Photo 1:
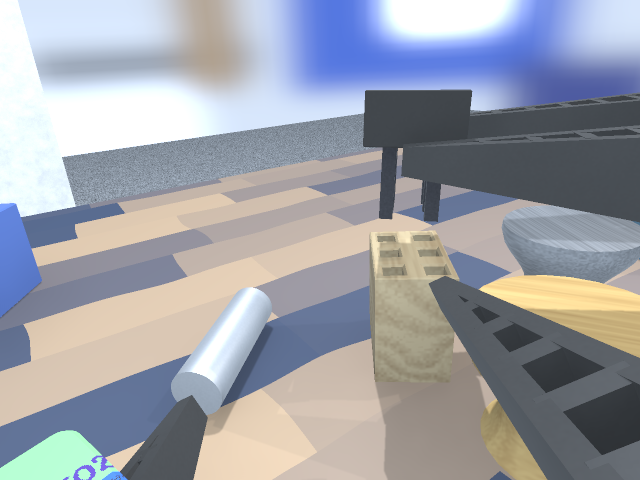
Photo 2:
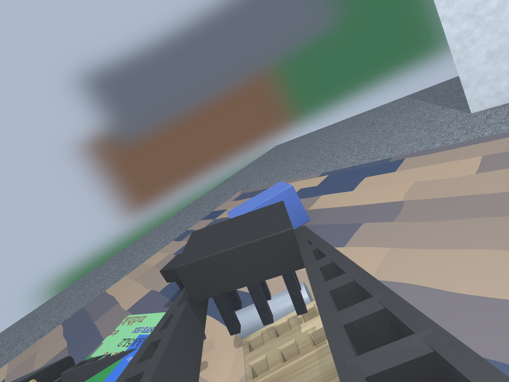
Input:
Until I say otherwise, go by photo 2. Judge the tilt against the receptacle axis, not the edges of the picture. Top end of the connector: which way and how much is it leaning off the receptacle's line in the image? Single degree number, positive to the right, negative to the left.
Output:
7°
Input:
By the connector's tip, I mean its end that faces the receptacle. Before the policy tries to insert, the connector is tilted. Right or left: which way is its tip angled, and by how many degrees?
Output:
Left, 7 degrees
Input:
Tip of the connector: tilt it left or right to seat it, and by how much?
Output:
Right by 7°
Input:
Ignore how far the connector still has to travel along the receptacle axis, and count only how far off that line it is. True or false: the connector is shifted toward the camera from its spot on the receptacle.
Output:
False
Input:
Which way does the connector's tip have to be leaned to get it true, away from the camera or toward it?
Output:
Toward
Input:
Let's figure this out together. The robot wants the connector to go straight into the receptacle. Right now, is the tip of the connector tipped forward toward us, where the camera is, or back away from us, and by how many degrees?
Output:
Back away from us, 4 degrees.
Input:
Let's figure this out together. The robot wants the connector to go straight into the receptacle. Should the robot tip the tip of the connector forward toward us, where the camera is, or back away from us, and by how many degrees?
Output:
Forward toward us, 4 degrees.
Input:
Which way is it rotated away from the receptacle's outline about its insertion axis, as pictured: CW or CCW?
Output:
CW
